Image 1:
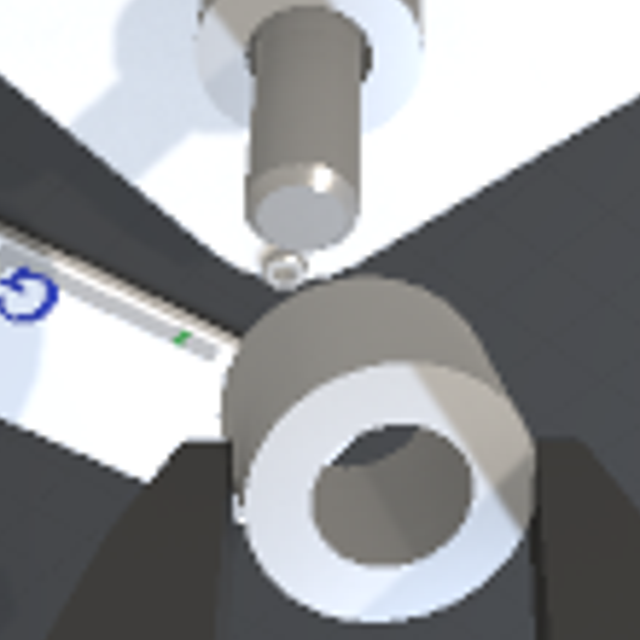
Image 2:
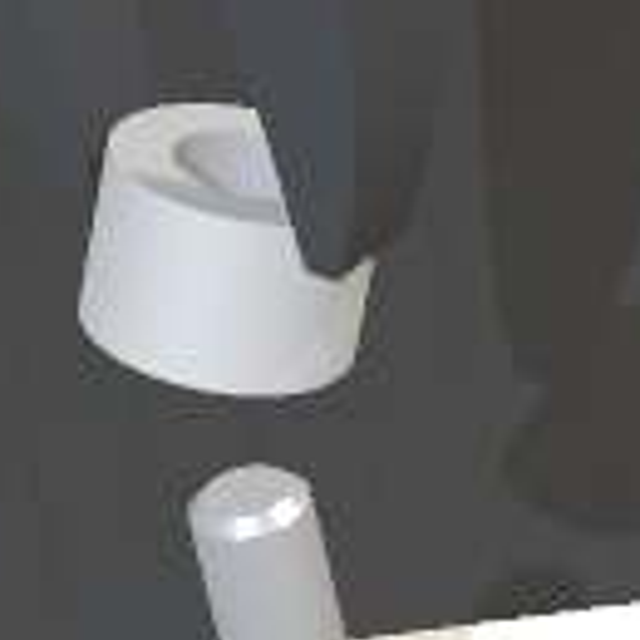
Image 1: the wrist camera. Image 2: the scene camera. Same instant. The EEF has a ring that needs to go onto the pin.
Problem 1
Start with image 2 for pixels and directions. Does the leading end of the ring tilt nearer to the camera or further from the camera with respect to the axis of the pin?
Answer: nearer
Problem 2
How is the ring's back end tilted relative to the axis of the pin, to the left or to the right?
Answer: right
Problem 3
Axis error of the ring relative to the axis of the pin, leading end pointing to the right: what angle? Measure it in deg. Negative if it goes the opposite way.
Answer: -21
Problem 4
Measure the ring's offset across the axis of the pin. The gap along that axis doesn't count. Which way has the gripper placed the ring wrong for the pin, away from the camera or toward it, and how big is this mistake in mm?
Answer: Toward the camera, 5.5 mm.
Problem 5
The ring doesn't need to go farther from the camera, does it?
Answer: Yes, it does.
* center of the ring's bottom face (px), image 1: (354, 401)
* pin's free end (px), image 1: (301, 218)
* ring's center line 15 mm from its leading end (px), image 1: (392, 496)
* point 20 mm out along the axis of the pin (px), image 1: (293, 388)
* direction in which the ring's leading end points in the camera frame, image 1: [-0.19, -0.52, 0.83]
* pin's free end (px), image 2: (246, 491)
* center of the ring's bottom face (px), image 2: (216, 334)
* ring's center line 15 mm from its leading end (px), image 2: (248, 165)
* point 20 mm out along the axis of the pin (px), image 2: (194, 287)
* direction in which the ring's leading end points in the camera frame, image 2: [-0.27, 0.87, 0.42]
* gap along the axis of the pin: 18.6 mm
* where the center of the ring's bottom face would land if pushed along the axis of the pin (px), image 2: (264, 524)
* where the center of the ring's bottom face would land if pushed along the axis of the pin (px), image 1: (357, 244)
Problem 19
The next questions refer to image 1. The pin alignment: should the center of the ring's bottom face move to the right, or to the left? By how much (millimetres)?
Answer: left, 4.8 mm
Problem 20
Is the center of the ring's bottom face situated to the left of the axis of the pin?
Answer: no
